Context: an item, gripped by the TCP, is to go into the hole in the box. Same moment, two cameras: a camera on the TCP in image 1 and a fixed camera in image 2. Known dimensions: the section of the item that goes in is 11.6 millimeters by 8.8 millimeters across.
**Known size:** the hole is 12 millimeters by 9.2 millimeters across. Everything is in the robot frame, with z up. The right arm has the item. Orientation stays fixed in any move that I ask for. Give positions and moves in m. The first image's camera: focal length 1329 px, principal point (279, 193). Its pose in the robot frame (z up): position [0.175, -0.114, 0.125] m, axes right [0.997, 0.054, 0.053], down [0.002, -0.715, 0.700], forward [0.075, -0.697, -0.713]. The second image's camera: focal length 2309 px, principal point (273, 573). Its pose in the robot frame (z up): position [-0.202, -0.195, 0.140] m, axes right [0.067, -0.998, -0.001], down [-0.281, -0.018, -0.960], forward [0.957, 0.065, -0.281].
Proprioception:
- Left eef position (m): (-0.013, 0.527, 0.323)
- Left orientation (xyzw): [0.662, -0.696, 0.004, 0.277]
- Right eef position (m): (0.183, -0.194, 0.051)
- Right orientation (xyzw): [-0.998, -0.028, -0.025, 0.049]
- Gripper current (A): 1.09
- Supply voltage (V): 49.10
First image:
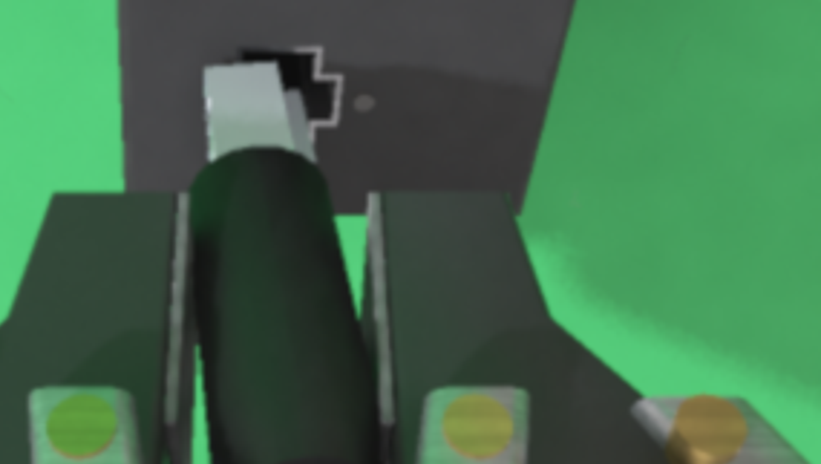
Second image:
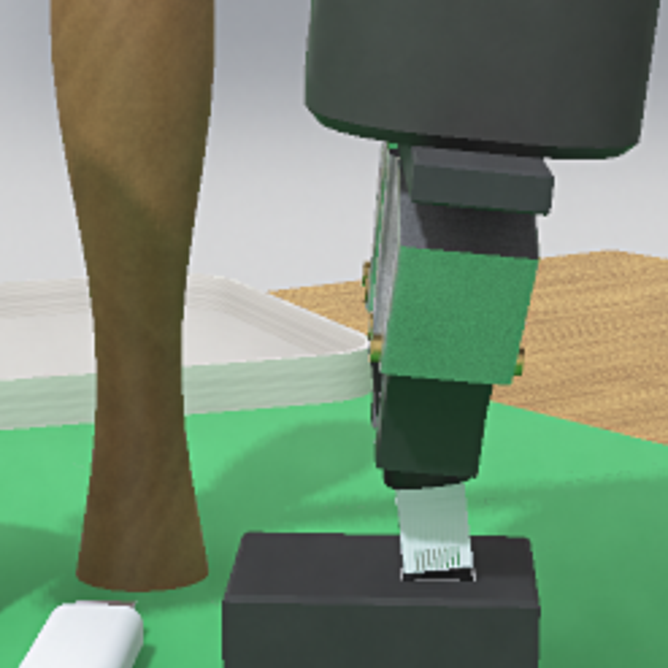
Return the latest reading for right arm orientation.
[-0.998, -0.028, -0.025, 0.049]
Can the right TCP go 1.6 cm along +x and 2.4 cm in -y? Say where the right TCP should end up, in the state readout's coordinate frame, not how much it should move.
(0.199, -0.218, 0.051)
